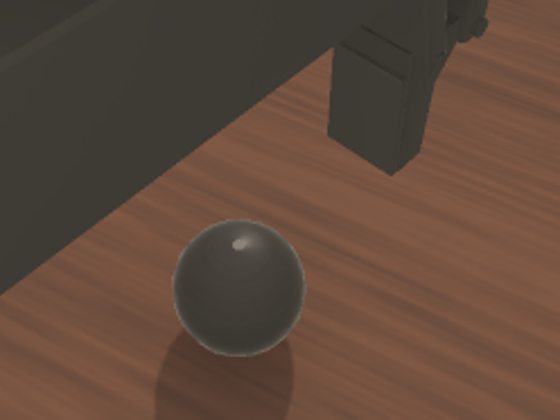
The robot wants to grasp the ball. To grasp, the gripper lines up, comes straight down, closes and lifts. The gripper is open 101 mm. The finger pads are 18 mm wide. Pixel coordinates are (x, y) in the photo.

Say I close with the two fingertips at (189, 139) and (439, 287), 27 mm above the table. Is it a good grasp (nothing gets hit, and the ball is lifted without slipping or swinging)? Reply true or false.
false
